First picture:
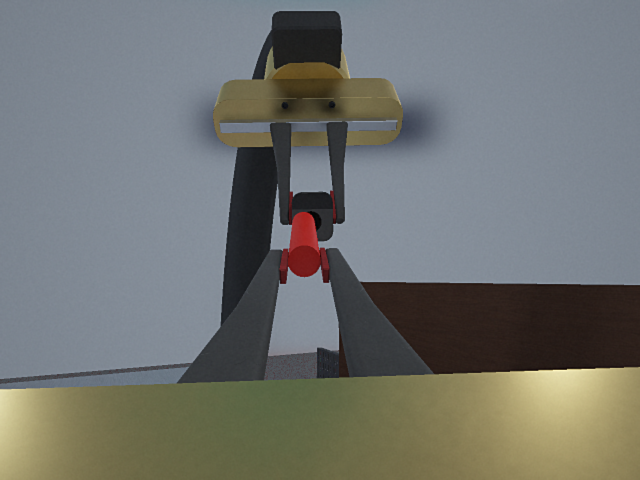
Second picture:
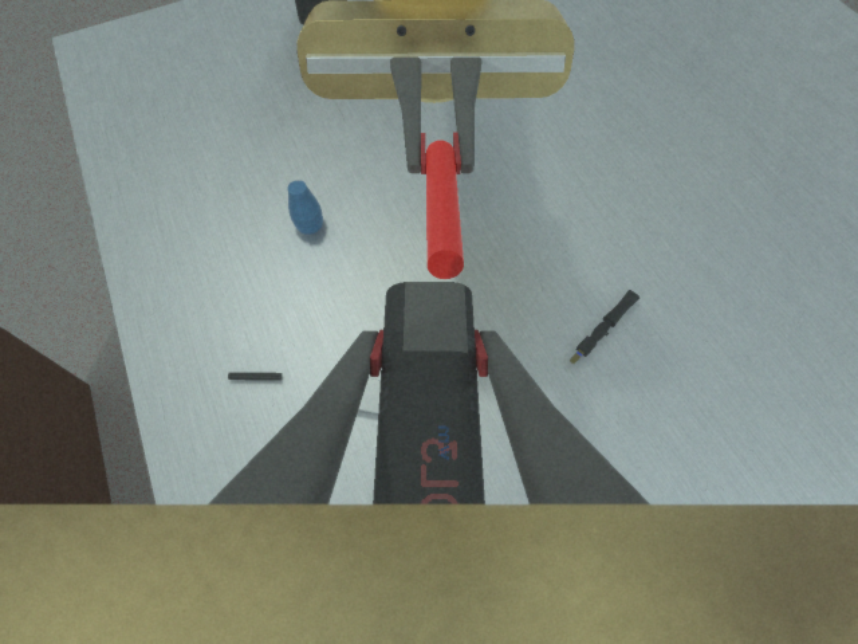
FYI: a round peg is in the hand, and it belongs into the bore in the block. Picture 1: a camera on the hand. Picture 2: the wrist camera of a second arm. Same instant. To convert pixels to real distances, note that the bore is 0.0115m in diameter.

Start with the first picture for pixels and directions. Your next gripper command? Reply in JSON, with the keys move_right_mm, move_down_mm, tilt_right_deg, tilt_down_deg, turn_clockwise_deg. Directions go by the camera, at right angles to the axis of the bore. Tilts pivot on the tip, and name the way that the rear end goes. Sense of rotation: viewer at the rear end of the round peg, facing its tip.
{"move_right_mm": 3.9, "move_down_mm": 0.0, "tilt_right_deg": -1, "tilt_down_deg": -9, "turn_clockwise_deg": 0}
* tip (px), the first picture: (303, 223)
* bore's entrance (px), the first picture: (311, 221)
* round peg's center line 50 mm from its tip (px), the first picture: (304, 247)
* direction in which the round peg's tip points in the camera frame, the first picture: [-0.04, -0.22, 0.97]
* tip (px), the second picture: (445, 265)
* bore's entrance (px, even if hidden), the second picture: (432, 319)
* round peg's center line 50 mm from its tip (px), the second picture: (441, 178)
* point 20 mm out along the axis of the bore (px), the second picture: (432, 265)
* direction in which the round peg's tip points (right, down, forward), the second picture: [0.01, 0.69, -0.72]
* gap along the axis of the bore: 20.1 mm
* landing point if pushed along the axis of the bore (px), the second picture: (446, 319)
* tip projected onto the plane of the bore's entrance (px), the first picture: (303, 221)
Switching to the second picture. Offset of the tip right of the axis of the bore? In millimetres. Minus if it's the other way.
+3.9
